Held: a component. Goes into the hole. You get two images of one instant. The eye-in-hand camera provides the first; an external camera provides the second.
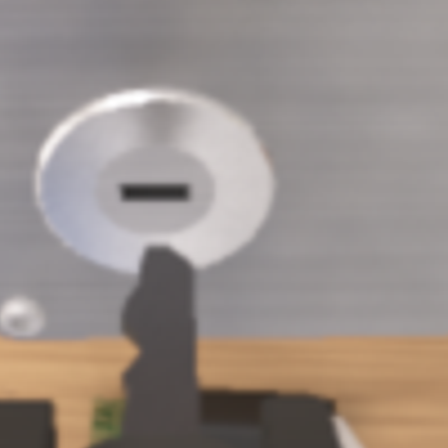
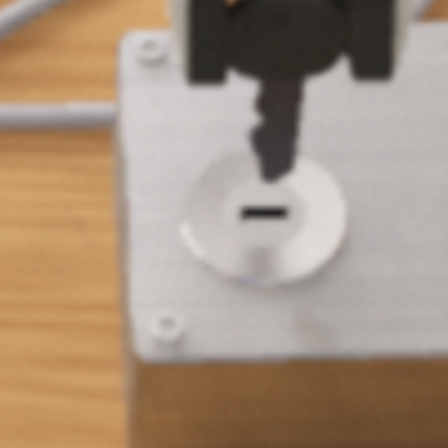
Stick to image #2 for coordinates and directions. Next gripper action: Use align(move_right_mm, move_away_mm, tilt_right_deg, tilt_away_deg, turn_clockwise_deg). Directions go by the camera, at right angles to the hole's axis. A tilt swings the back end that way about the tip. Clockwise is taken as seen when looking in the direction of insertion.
align(-0.1, 0.0, 0, 0, 0)
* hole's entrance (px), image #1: [155, 191]
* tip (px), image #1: [156, 251]
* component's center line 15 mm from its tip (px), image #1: [157, 356]
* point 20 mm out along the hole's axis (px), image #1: [156, 320]
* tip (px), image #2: [268, 176]
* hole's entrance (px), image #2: [264, 213]
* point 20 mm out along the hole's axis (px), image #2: [272, 137]
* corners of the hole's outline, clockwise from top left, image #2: [239, 207], [288, 205], [289, 219], [240, 220]
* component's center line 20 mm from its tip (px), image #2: [277, 97]
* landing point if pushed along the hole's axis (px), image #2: [265, 213]
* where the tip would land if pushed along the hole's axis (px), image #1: [156, 191]
